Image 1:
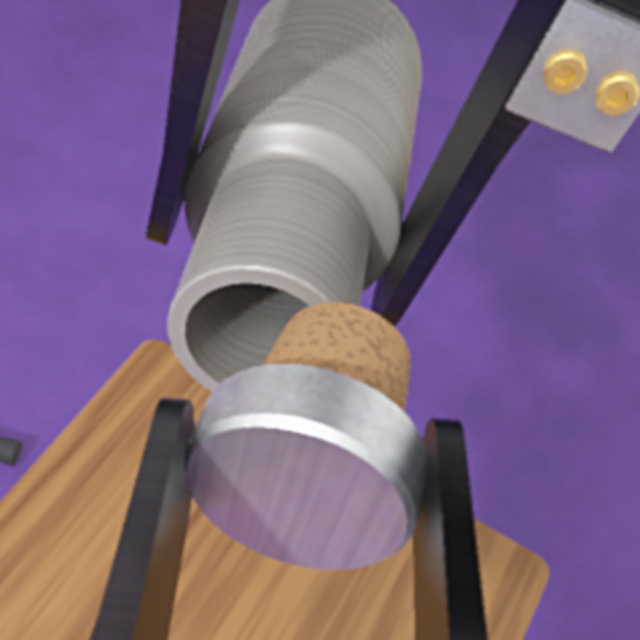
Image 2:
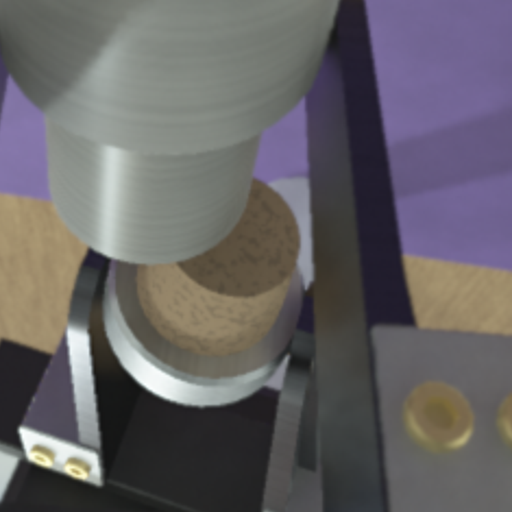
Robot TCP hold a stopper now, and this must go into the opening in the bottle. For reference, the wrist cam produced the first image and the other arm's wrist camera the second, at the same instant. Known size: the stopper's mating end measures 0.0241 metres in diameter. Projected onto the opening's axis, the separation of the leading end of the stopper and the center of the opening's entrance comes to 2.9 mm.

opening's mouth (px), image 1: x=258, y=344
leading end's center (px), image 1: x=345, y=354
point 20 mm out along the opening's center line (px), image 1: x=234, y=432
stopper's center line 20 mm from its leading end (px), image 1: x=313, y=447
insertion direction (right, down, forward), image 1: [0.16, -0.77, 0.62]
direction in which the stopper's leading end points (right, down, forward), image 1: [0.27, -0.77, 0.58]
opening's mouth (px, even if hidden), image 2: x=149, y=176
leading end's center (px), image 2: x=232, y=231
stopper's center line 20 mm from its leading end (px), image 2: x=208, y=286
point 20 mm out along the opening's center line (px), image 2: x=144, y=243
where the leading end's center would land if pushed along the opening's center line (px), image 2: x=235, y=221
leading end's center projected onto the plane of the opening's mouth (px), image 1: x=347, y=342
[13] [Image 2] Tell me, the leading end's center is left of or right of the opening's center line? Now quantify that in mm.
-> 14 mm right
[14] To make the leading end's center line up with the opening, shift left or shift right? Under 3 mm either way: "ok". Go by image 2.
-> left
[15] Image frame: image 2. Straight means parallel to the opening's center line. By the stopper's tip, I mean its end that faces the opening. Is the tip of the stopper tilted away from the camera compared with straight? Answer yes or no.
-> no
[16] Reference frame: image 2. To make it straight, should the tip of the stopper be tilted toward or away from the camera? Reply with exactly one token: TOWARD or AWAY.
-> AWAY
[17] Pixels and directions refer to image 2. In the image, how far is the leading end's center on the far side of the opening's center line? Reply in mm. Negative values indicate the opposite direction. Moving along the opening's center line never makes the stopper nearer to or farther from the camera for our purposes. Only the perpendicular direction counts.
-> -6
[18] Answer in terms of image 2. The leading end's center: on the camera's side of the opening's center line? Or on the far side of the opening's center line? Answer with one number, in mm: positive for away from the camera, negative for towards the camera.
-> -6
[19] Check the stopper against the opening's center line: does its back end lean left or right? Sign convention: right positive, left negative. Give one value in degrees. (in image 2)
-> -6
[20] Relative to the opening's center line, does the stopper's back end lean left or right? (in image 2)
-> left
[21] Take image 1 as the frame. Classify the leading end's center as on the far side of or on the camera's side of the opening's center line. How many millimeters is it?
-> 5 mm to the camera's side
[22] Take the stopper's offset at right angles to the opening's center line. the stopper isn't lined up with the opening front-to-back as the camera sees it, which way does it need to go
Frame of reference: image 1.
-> back, away from the camera
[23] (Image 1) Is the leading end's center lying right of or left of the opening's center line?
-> right
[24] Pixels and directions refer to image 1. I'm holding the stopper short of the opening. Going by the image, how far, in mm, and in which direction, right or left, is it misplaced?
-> 14 mm, right
